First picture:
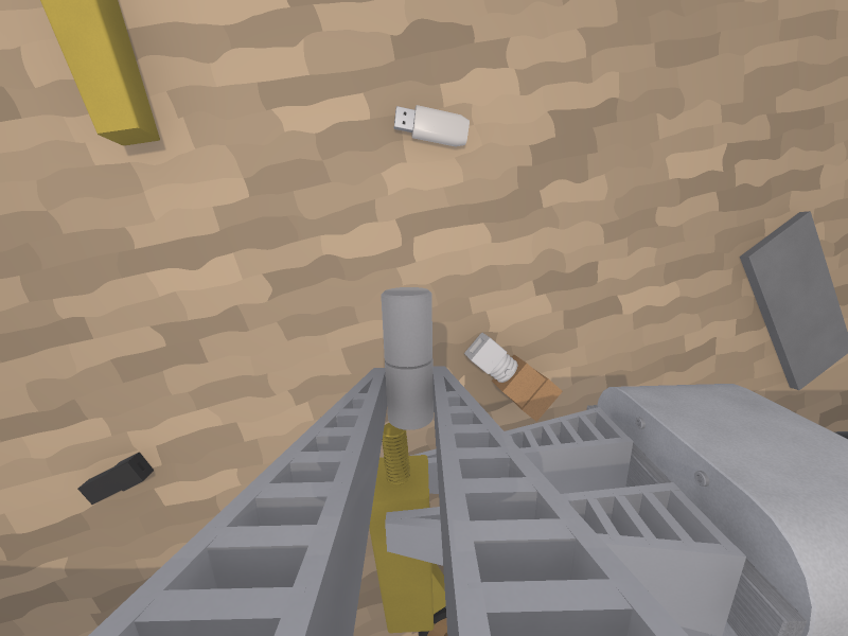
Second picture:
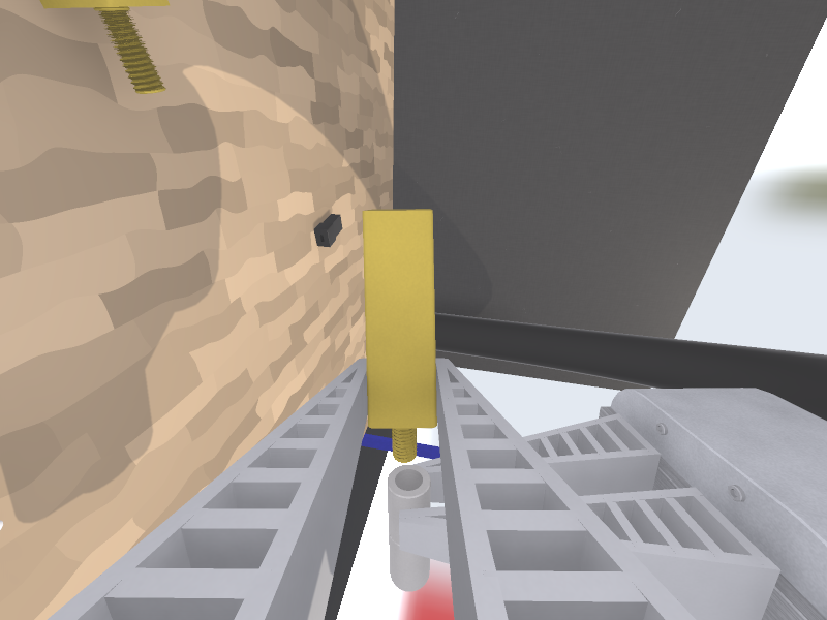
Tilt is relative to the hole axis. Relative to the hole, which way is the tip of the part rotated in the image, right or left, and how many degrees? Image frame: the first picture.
Left, 2 degrees
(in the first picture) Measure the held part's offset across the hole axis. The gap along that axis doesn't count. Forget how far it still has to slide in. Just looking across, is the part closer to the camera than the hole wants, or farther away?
farther away
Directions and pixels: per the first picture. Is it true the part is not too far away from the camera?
No
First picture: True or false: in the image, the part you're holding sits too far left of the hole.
True
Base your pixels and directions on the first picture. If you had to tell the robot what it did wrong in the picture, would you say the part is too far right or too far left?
I'd say it's too far left.
